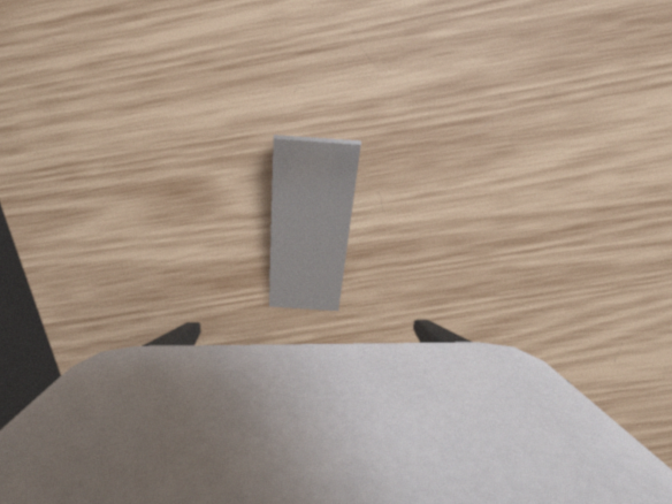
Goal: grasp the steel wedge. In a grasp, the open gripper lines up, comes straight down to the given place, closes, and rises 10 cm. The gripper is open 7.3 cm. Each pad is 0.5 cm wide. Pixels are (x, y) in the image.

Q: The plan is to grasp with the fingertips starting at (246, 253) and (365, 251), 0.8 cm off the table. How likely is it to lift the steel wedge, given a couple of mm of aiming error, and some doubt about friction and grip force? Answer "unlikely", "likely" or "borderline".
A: borderline
